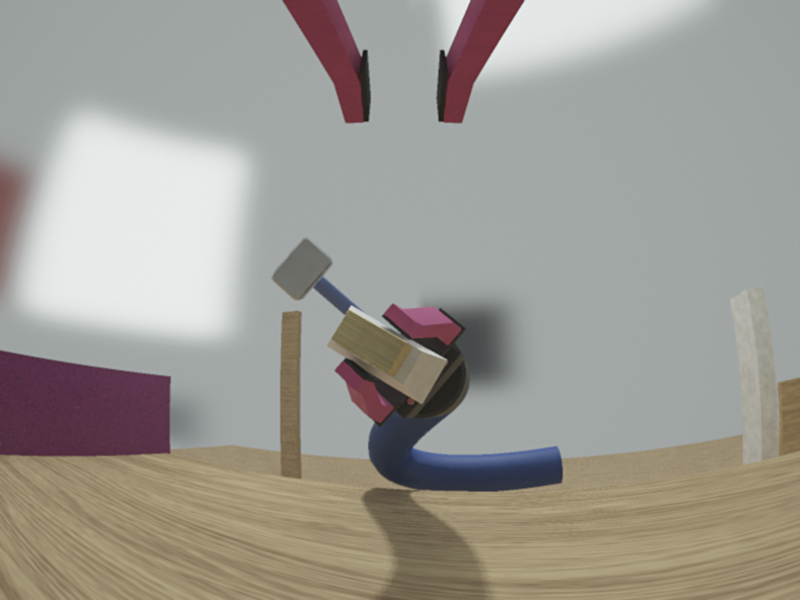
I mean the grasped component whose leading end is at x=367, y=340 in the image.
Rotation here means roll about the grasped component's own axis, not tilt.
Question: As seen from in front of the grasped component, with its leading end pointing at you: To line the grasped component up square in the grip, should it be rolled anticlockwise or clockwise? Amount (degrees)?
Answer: clockwise, 11 degrees
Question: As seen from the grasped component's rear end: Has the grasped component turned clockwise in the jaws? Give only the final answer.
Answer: yes
